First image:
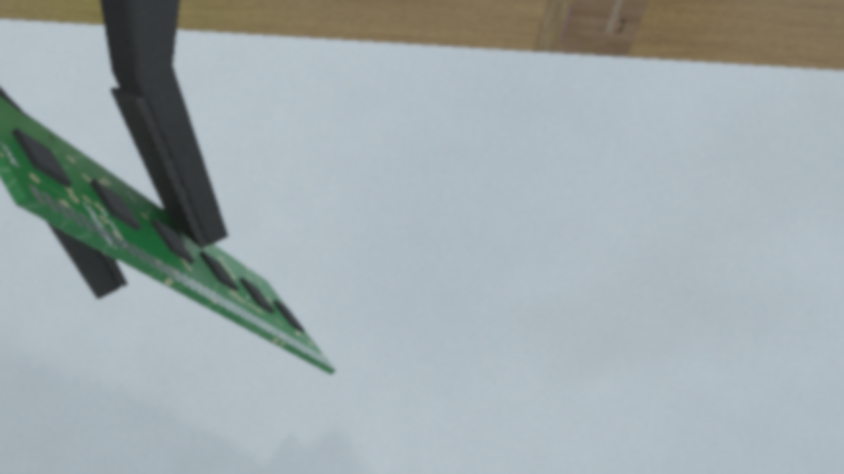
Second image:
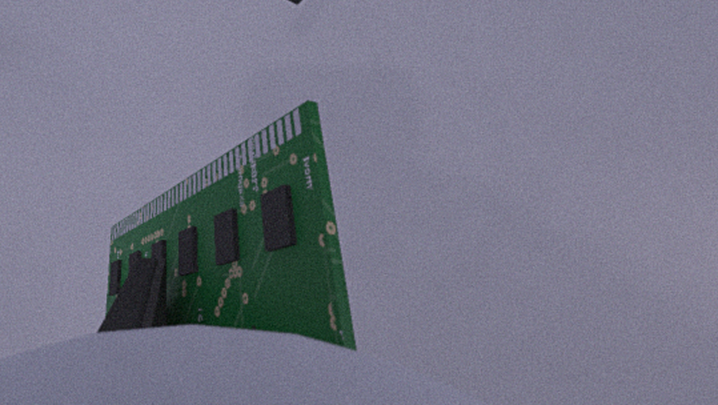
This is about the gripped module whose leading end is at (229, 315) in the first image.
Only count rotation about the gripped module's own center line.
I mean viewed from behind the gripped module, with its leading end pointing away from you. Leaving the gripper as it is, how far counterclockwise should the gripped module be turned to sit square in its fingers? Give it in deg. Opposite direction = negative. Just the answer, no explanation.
27

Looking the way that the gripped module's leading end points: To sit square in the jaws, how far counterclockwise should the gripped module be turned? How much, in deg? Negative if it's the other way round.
27

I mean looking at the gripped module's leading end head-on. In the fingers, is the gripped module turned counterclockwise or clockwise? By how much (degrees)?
counterclockwise, 27°
